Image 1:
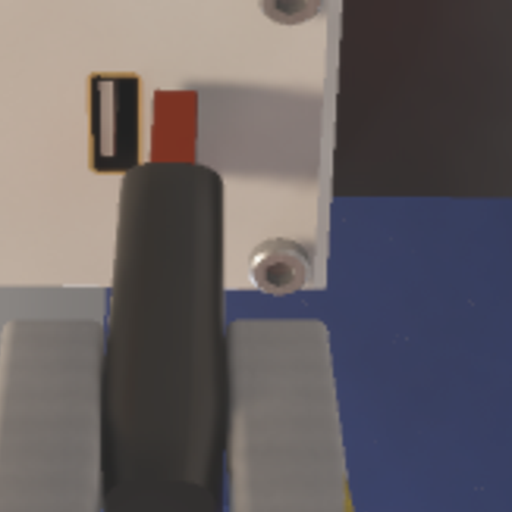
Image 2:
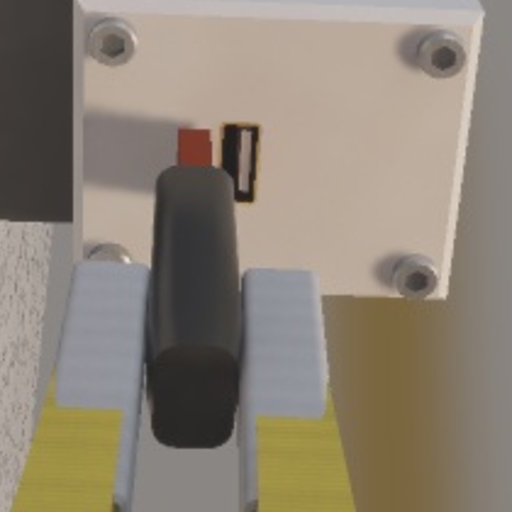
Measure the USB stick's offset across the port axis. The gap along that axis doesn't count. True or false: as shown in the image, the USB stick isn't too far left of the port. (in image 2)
False
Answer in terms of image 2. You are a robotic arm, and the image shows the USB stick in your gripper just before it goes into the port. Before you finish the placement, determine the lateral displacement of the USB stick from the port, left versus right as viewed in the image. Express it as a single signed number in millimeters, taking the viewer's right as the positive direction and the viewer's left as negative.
-6.3 mm
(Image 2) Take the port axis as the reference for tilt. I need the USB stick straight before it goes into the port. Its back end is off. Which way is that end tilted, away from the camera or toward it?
Toward the camera.
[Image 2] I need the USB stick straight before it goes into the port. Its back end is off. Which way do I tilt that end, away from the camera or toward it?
Away from the camera.
